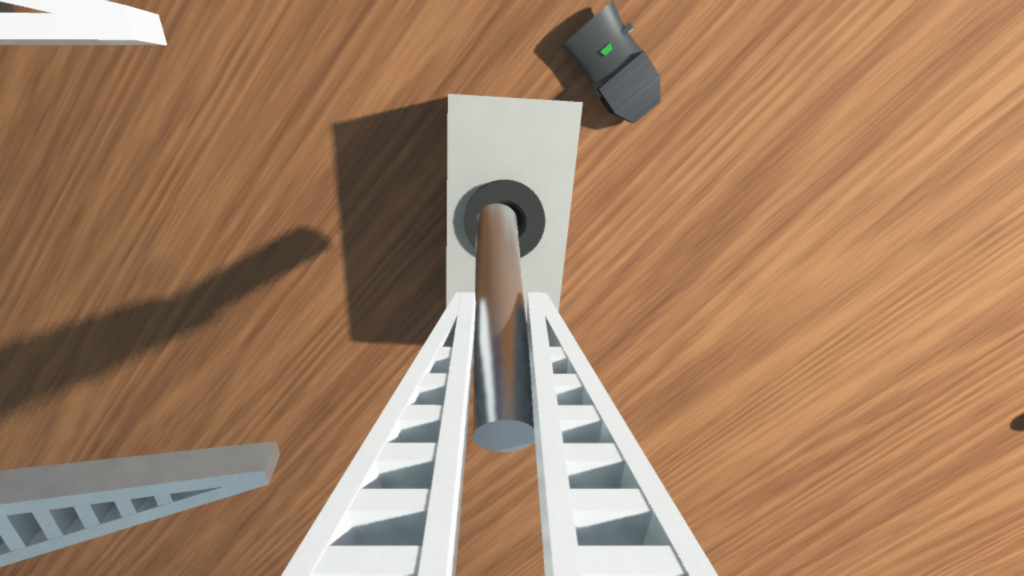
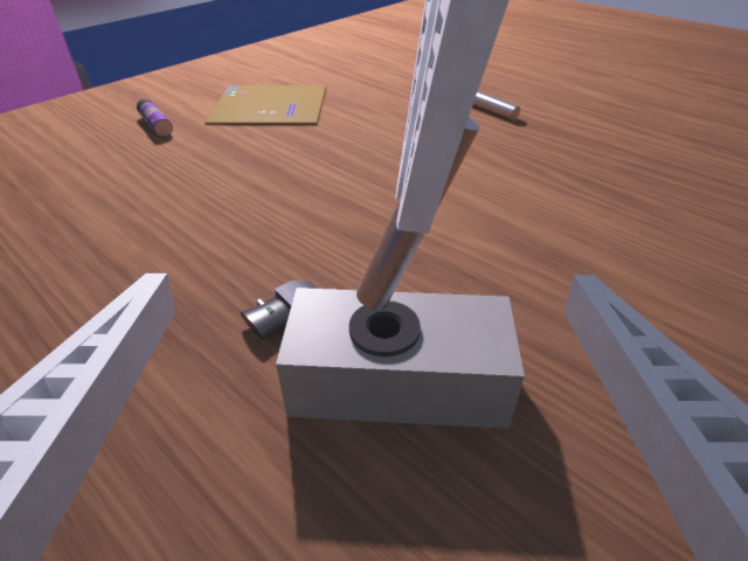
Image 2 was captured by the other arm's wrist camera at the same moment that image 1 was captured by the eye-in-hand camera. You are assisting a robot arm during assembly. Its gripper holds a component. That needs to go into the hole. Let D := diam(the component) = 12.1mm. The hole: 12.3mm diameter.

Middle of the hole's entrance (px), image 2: [384, 324]
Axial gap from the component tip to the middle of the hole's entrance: 16.2 mm
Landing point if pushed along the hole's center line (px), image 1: [496, 208]
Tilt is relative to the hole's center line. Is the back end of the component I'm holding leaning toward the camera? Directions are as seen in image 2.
No.
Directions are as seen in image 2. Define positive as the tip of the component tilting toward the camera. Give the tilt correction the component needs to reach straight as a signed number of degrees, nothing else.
-1.8
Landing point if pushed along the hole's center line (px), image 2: [372, 329]
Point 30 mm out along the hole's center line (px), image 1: [505, 250]
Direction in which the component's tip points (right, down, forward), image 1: [-0.03, -0.70, 0.71]
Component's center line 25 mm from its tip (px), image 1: [498, 276]
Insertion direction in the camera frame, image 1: [0.00, -0.40, 0.92]
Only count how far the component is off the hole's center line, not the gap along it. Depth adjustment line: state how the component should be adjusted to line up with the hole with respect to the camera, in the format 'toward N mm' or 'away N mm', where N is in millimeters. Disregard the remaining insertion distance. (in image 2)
away 2.5 mm
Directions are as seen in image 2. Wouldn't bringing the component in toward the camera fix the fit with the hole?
No
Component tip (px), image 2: [372, 298]
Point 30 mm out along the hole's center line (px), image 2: [385, 263]
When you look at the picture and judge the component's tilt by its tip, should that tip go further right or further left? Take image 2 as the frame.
The tip should go further right.
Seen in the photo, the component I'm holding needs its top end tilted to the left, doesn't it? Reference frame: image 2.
Yes
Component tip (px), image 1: [496, 220]
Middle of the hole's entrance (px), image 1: [504, 222]
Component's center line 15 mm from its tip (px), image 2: [387, 266]
